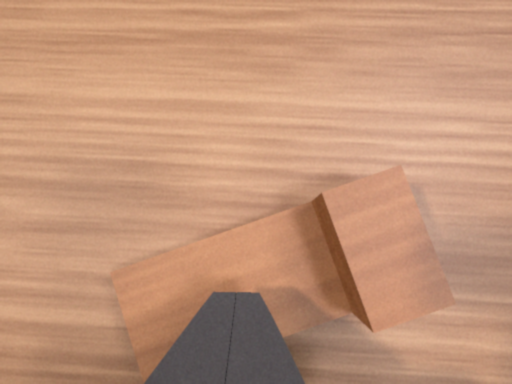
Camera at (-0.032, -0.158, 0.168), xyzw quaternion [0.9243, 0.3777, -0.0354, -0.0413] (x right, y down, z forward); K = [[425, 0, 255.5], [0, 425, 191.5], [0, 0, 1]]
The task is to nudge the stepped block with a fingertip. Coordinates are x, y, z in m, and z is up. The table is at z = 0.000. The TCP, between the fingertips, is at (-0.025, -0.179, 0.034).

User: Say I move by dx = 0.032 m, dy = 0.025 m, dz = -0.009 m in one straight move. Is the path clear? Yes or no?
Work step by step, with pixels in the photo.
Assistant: Path of the gripper's tip: (237, 302) to (363, 312)
Height above the table: 0.034 m to 0.025 m
After 0.028 m, a finger hits the stepped block at (373, 332).
Answer: No
